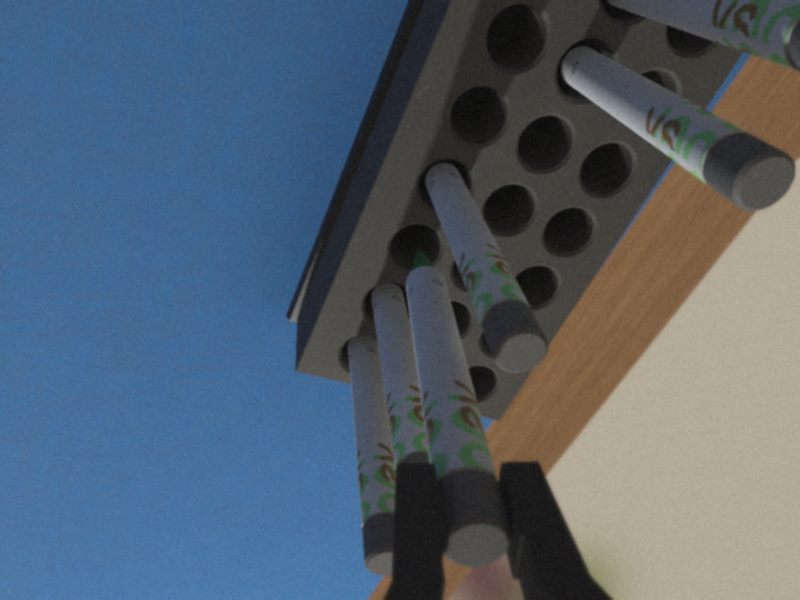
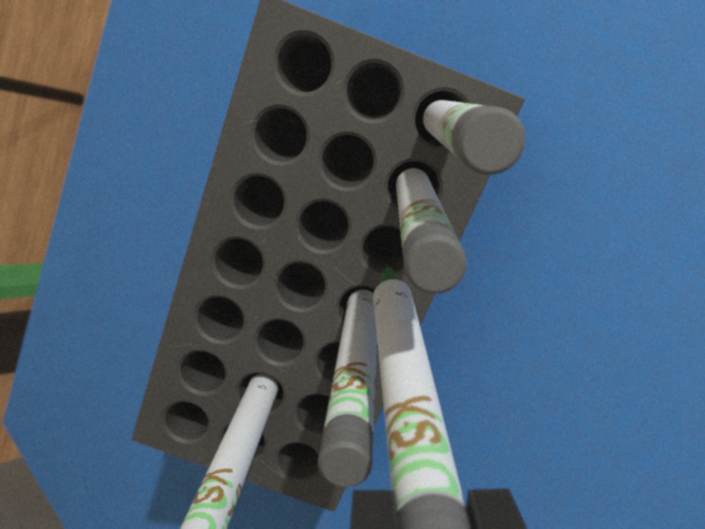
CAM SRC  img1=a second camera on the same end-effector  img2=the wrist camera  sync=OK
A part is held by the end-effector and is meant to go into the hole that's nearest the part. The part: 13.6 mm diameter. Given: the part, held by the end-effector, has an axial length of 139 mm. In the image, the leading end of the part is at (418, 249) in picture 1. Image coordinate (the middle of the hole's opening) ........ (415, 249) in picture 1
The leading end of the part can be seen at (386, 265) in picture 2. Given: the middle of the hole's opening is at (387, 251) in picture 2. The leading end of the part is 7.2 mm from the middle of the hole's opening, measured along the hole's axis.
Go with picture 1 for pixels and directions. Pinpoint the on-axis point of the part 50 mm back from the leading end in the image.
(431, 312)
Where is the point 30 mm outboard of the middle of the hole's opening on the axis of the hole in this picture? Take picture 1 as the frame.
(427, 288)
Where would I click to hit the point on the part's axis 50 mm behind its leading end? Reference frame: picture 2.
(397, 324)
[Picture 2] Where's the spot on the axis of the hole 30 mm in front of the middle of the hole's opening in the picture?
(387, 274)
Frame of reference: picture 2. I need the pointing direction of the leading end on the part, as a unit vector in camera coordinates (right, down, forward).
[-0.01, -0.38, 0.93]
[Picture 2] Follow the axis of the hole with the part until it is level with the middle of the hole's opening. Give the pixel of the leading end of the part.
(386, 259)
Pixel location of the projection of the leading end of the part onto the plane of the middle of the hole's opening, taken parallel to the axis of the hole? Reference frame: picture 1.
(416, 240)
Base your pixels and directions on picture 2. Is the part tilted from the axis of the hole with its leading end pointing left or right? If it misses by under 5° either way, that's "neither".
neither
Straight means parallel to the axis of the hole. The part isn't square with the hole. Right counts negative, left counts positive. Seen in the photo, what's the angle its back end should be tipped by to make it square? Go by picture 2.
4°
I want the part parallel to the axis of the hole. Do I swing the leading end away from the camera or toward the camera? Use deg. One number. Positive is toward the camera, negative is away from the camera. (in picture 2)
-5
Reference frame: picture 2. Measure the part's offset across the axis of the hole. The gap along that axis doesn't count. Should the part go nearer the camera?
Yes
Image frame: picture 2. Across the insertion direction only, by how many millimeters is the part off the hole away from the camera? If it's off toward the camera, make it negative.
+3.7 mm
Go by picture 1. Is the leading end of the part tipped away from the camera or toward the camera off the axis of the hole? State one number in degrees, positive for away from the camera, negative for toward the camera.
6
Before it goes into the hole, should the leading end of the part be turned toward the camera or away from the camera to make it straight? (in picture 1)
toward
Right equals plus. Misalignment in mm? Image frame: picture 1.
1.1 mm
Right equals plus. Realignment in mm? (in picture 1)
-1.1 mm
